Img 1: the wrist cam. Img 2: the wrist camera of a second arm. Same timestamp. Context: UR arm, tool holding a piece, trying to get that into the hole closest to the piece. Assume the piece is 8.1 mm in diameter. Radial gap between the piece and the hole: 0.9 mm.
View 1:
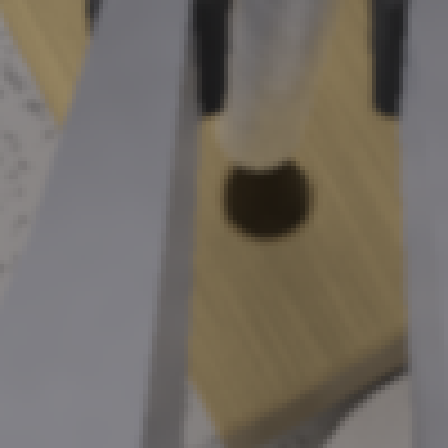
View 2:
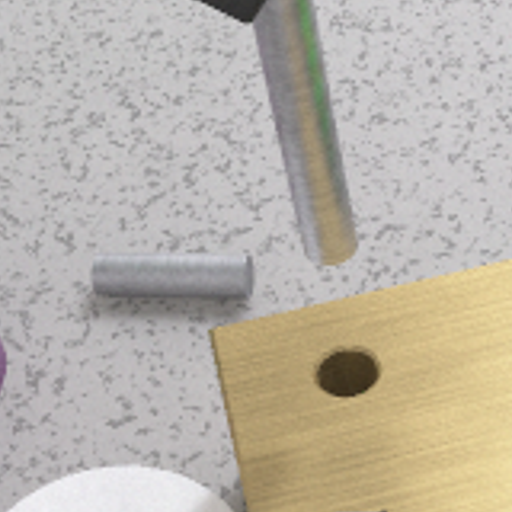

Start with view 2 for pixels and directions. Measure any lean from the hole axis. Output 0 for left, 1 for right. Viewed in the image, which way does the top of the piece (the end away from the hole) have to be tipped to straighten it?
1
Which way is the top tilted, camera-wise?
Toward the camera.
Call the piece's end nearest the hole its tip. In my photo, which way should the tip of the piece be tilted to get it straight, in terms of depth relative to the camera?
Toward the camera
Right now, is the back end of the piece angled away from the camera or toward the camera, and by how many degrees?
Toward the camera, 2.8 degrees
